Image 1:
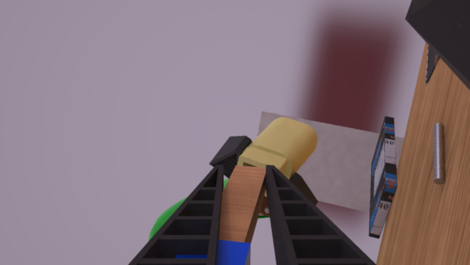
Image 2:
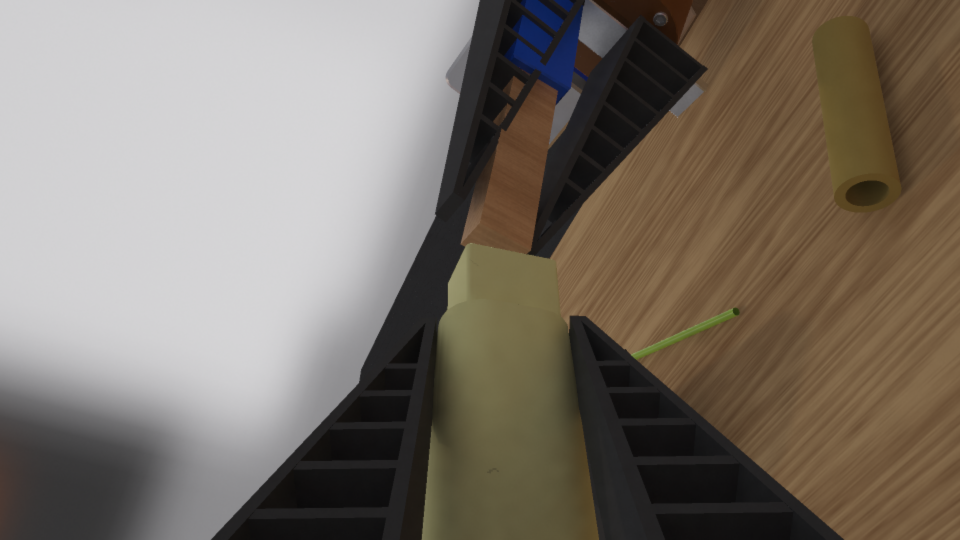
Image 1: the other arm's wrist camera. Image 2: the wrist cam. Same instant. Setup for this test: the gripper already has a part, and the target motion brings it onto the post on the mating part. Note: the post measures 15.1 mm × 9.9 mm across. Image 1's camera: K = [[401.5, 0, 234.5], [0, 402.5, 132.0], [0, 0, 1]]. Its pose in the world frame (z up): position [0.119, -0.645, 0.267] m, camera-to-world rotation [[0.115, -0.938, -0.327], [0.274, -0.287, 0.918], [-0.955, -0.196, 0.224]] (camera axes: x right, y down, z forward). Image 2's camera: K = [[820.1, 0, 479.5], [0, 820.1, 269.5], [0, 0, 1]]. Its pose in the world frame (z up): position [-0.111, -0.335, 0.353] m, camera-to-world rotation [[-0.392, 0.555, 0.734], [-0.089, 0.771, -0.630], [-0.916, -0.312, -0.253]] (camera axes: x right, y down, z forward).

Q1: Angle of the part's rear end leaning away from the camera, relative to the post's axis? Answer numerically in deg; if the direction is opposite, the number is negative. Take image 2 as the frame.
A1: 1
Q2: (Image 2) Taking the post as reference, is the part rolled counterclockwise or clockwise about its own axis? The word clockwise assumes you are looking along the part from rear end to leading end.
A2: counterclockwise
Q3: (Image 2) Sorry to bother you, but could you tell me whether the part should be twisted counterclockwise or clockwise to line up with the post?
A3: Clockwise
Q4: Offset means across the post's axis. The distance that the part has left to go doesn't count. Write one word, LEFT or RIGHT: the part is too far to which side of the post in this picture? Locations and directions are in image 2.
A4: RIGHT
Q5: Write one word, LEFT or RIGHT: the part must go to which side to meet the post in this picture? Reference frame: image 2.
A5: LEFT
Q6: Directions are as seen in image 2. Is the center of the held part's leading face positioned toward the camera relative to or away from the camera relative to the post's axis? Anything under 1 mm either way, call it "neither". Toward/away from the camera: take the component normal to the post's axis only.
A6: toward
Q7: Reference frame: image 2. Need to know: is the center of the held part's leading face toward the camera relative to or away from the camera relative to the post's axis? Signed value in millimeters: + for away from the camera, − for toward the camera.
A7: -5.1
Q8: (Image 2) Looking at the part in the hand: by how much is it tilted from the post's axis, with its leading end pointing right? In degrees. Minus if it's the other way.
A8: -10
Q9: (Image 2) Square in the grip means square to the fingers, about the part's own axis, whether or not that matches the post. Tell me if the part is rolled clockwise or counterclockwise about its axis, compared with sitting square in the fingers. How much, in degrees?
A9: 18° clockwise
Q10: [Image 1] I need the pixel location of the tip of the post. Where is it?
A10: [251, 176]
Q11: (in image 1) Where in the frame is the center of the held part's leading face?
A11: [255, 176]
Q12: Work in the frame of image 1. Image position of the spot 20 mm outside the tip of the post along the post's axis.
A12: [257, 160]
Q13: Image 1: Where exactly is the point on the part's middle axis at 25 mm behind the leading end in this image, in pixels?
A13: [269, 161]
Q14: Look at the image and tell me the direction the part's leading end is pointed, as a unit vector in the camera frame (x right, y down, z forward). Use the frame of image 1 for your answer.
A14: [-0.36, 0.24, -0.90]
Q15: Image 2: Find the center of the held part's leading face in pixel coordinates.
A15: [501, 272]
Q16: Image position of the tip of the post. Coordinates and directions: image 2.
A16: [495, 247]
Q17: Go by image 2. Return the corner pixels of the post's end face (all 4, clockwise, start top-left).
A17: [479, 222], [530, 250], [510, 270], [460, 244]
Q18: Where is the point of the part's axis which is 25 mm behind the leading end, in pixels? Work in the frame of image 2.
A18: [504, 361]
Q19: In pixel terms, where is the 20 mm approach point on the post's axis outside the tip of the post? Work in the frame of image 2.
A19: [482, 307]
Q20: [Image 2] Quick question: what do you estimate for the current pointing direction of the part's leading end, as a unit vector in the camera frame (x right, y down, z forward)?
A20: [-0.01, -0.78, 0.63]
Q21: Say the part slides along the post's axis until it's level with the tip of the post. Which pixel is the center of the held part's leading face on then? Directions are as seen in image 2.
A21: [508, 235]
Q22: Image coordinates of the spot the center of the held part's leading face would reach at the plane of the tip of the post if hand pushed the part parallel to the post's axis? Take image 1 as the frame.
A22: [252, 187]
